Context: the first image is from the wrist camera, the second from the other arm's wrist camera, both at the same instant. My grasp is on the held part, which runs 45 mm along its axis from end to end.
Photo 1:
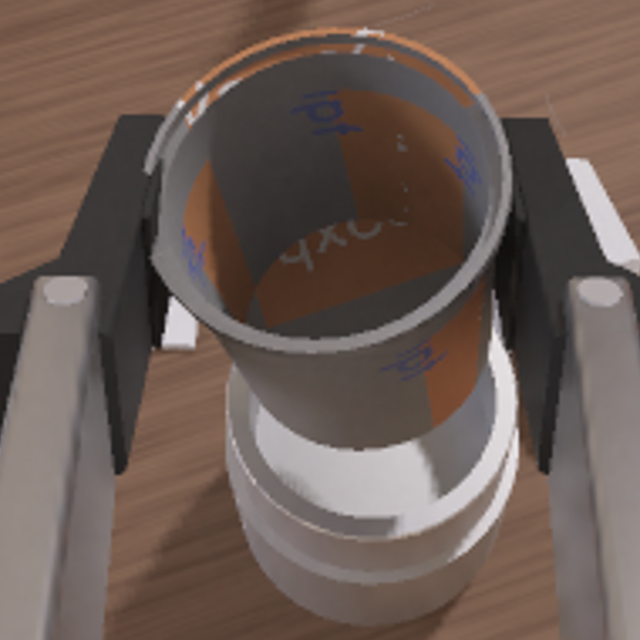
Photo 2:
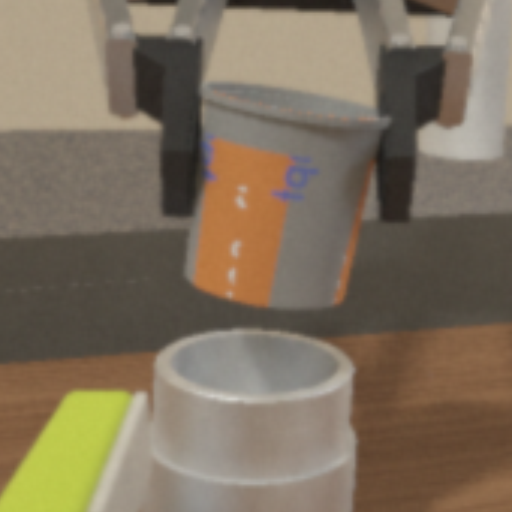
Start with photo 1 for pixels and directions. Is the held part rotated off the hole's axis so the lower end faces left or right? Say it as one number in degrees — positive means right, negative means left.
6

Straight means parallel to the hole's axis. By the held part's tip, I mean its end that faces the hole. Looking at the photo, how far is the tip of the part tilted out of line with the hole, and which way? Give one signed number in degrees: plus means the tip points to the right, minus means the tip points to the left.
6°

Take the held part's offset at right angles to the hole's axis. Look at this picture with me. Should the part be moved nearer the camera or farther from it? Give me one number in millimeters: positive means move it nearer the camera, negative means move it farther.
+2.5 mm

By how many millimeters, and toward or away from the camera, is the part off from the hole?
2.5 mm away from the camera.

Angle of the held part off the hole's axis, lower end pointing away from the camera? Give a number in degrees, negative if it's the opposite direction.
1
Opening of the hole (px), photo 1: (372, 394)
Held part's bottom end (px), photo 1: (364, 328)
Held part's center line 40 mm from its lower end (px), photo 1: (329, 199)
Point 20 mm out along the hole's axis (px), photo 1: (372, 344)
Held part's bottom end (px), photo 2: (264, 283)
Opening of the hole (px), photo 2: (255, 362)
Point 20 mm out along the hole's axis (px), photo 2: (259, 283)
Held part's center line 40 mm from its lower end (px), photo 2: (293, 121)
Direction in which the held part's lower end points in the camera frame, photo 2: [-0.18, 0.98, 0.09]
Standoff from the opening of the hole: 20.7 mm
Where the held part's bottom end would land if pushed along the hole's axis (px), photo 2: (260, 365)
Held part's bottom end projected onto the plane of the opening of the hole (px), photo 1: (364, 380)

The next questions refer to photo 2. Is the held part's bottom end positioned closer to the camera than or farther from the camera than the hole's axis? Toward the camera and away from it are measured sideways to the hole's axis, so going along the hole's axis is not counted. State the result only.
Closer

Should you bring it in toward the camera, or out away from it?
Out away from it
